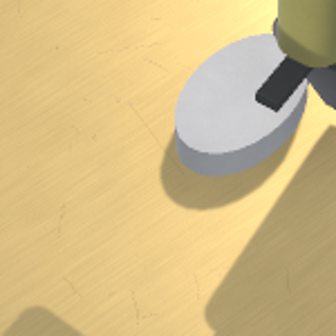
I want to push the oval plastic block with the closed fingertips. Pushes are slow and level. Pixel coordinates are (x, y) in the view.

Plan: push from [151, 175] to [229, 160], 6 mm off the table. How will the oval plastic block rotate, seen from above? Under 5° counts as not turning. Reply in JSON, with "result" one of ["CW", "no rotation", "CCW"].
{"result": "CCW"}
